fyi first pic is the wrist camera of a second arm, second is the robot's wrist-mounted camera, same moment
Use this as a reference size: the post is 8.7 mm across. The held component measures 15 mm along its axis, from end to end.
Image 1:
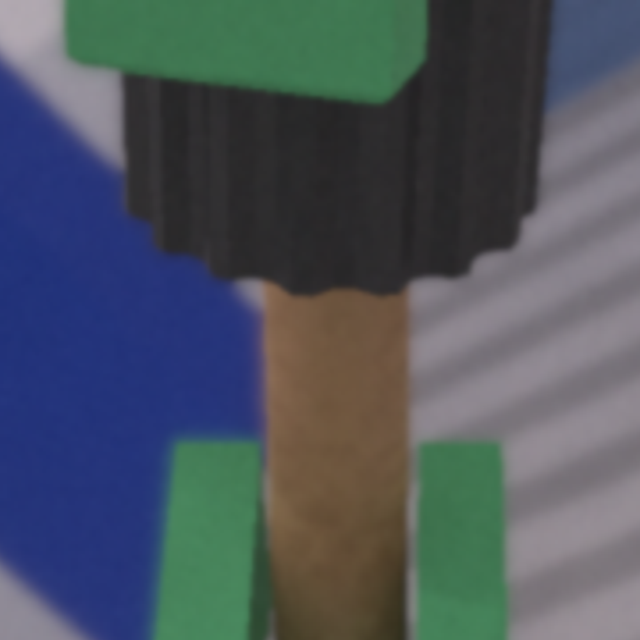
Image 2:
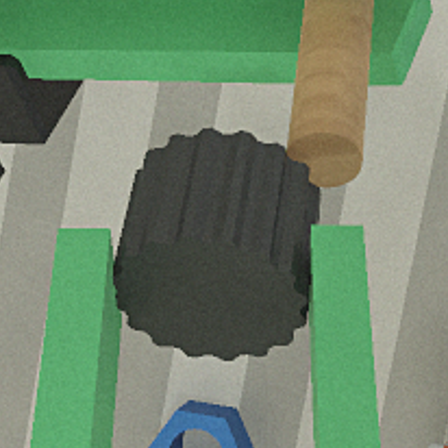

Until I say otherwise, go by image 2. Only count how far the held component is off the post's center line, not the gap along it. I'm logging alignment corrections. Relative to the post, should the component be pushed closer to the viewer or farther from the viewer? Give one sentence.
It should be pushed closer to the viewer.
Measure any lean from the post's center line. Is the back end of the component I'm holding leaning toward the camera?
No.
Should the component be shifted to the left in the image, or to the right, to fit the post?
It should be shifted to the right.
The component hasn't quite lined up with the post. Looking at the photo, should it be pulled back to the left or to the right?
It should be pulled back to the right.
